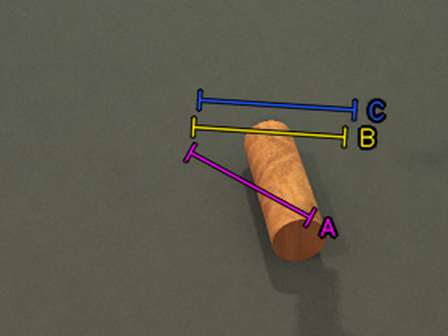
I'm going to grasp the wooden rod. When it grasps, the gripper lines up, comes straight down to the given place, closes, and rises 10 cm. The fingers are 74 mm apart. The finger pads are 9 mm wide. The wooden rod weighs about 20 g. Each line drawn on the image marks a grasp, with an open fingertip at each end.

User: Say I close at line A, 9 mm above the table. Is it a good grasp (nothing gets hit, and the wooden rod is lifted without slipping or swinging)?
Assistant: No
